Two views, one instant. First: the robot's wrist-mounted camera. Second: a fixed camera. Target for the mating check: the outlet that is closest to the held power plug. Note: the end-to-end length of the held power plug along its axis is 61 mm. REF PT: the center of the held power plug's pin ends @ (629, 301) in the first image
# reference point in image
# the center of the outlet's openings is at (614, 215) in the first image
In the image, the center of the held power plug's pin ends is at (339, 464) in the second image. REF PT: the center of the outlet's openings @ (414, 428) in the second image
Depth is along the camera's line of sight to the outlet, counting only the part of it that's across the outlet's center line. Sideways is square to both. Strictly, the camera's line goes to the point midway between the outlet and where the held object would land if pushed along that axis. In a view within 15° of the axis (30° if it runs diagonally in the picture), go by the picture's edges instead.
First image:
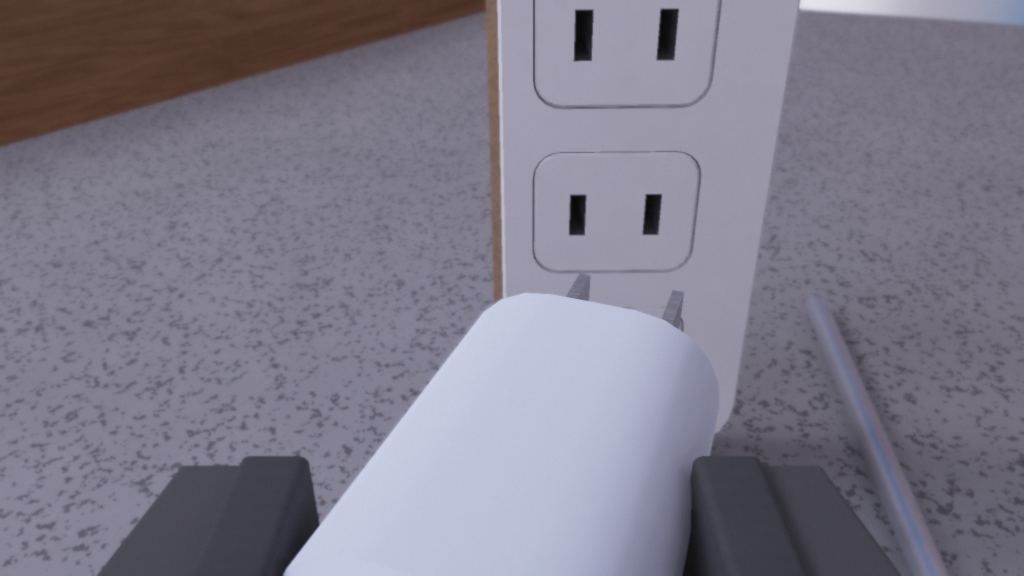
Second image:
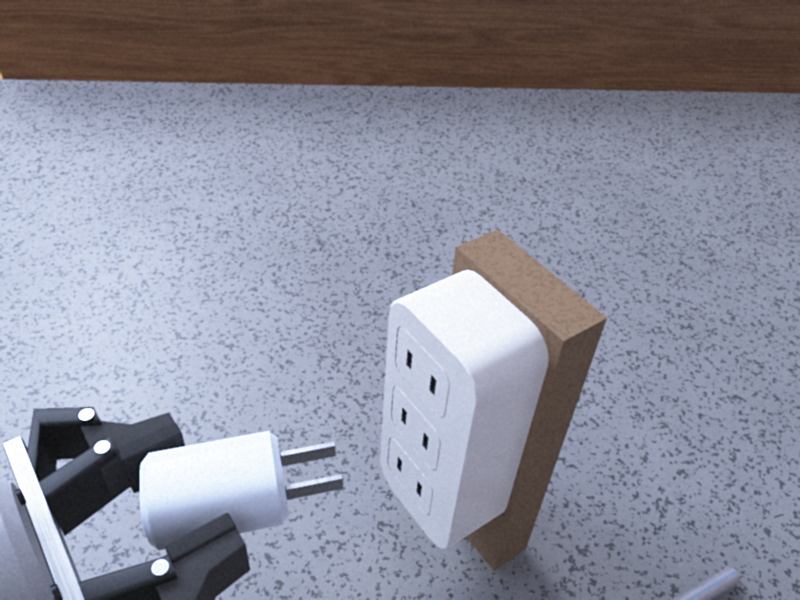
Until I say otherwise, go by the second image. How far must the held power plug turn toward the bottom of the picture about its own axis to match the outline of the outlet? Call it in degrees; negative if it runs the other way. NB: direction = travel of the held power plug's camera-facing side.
-1
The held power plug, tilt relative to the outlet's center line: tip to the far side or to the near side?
near side
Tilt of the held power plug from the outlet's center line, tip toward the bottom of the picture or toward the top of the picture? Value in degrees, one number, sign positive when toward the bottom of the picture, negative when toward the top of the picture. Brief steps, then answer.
Tip at (339, 464)
50 mm back along its center line: (183, 495)
If it were straight, that would be at (195, 542)
The difference has a component of 48.6 px toward the top of the picture
At about 3.3 px/mm, that's 48.6 / 3.3 = 14.7 mm
Its tail end leans asin(14.7 / 50) = 17° that way, so its tip points toward the bottom of the picture
=> 17
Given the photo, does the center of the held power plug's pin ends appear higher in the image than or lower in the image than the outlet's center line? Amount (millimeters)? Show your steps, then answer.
Tip at (339, 464), outlet at (414, 428)
Gap along the axis ≈ 29.6 mm
Pushed straight in, it lands at (412, 425)
Its miss has a component of 3.7 px toward the top of the picture
Scale that way ≈ 2.92 px/mm
Offset = 3.7 / 2.92 = 1.3 mm
=> higher, 1.3 mm
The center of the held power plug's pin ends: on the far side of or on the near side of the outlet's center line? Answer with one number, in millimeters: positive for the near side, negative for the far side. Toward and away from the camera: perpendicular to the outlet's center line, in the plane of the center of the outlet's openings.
-0.4
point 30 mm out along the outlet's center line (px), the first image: (639, 304)
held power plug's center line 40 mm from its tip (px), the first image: (530, 510)
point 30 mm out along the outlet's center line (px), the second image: (340, 468)
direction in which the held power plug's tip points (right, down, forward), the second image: [0.97, -0.15, 0.20]
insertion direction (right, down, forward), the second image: [0.82, -0.36, 0.45]
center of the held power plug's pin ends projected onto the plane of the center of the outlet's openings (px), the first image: (607, 213)
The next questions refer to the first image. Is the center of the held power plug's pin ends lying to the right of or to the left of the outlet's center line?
left
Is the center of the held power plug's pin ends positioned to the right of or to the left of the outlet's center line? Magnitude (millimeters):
left, 1.2 mm
